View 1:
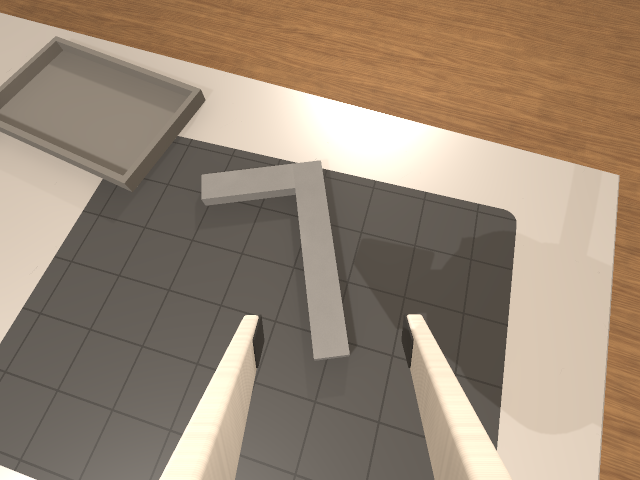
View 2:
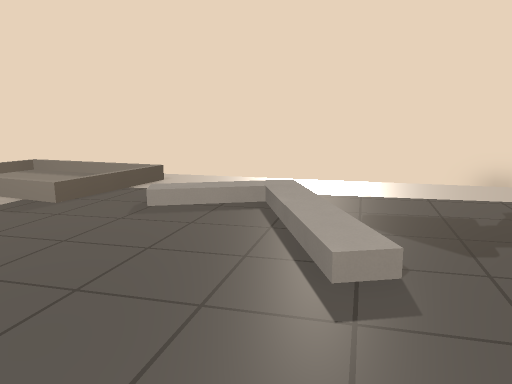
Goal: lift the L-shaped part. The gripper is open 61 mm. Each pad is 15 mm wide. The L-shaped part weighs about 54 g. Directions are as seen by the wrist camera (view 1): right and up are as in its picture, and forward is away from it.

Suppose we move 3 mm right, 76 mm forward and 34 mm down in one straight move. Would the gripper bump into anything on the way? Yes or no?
No
